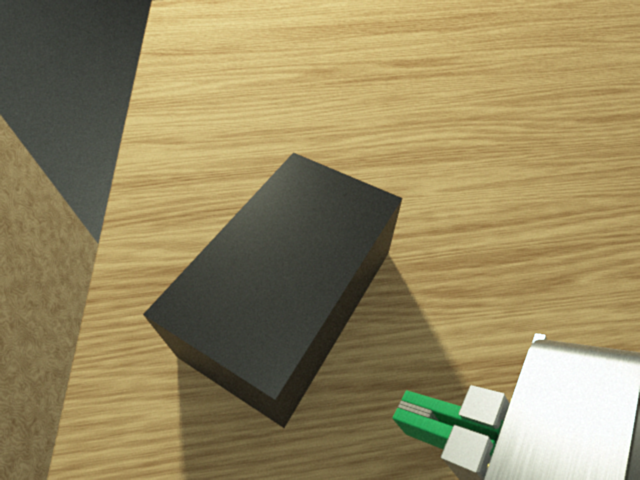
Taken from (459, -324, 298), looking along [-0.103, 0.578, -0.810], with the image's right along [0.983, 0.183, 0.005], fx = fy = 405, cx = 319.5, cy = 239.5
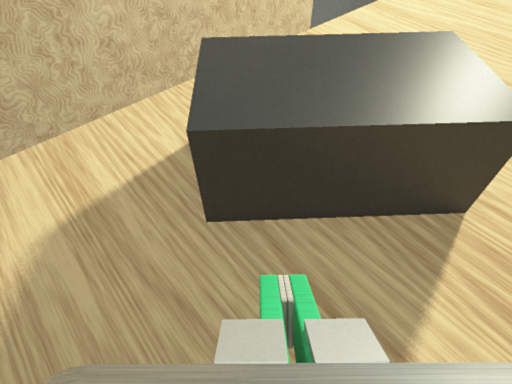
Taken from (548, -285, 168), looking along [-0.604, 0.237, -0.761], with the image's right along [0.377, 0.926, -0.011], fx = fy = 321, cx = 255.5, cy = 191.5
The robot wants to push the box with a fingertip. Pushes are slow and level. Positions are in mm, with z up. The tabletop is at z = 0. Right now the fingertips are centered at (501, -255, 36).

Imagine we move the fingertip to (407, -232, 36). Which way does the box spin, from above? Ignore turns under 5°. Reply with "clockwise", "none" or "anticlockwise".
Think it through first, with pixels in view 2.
The push goes from (282, 295) to (251, 145).
In view 2, it goes mostly up.
The center of mass is at (332, 124).
The push's line passes left of the center of mass.
Pushing up, left of the center of mass, turns it clockwise.
Answer: clockwise

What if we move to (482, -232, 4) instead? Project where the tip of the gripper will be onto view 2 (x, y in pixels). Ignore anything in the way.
(303, 272)

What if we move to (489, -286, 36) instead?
(204, 297)

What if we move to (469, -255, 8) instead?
(255, 264)

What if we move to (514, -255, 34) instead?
(296, 326)

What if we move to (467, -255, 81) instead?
(250, 168)

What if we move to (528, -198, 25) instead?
(425, 312)
